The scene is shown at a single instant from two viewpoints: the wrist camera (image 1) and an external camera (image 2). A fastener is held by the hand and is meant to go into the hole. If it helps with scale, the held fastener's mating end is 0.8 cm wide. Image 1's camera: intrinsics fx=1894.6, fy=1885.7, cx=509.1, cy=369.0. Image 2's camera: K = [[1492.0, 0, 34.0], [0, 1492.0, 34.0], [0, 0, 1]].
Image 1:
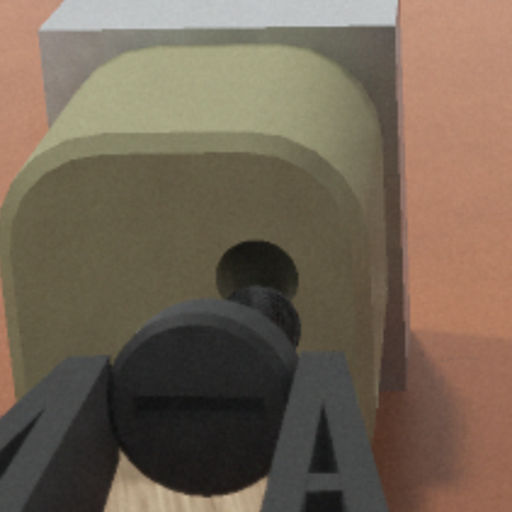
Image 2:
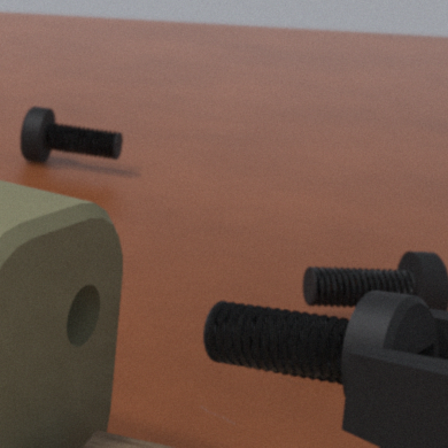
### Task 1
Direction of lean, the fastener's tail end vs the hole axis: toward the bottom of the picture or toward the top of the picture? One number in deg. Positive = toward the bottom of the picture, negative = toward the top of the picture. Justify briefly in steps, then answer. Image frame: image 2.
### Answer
Tip at (218, 331)
10 mm back along its center line: (289, 342)
If it were straight, that would be at (291, 351)
The difference has a component of 8.0 px toward the top of the picture
At about 8.27 px/mm, that's 8.0 / 8.27 = 1.0 mm
Its tail end leans asin(1.0 / 10) = 6° that way, so its tip points toward the bottom of the picture
Answer: -6
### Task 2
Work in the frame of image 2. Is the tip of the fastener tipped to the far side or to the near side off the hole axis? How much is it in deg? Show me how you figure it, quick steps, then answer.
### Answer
Tip at (218, 331)
10 mm back along its center line: (289, 342)
If it were straight, that would be at (291, 351)
The difference has a component of 3.6 px to the near side
At about 2.96 px/mm, that's 3.6 / 2.96 = 1.2 mm
Its tail end leans asin(1.2 / 10) = 7° that way, so its tip points to the far side
Answer: Far side, 7 deg
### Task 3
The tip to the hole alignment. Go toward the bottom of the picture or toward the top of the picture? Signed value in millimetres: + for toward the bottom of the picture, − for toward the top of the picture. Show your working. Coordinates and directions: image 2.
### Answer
Tip at (218, 331), hole at (83, 315)
Gap along the axis ≈ 18.5 mm
Pushed straight in, it lands at (93, 296)
Its miss has a component of 21.1 px toward the top of the picture
Scale that way ≈ 7.66 px/mm
Offset = 21.1 / 7.66 = 2.8 mm
Answer: 2.8
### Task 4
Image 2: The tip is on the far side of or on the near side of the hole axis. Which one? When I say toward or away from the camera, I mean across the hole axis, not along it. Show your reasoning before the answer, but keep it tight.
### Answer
Image 2: tip at (218, 331), hole at (83, 315)
Image 1: tip at (259, 326), hole at (257, 278)
Let g be the gap along the axis, d the offset away from image 2's camera, and s the offset downward in image 2
s ≈ -2.8 mm
In image 2 it looks 16.9 mm out along the axis: 0.88 g + 0.47 d = 16.9
In image 1 it looks 1.4 mm across the axis (right is positive): 1.0 d - 0.05 s = 1.4
Solving: g = 18.5 mm, d = 1.3 mm
Answer: Far side
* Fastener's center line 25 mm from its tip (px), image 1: (202, 404)
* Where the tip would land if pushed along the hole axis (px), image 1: (277, 258)
